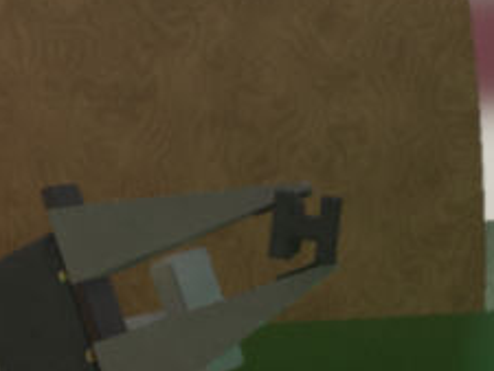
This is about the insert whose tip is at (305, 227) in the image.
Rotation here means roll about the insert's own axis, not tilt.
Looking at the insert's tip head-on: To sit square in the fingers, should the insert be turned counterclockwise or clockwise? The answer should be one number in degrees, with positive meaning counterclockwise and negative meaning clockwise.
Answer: +27
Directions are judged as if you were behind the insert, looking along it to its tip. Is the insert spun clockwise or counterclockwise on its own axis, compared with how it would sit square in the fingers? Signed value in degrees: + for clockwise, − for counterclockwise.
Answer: -27
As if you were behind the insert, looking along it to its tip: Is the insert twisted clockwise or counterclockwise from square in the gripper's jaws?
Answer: counterclockwise
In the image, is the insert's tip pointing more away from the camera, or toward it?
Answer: toward
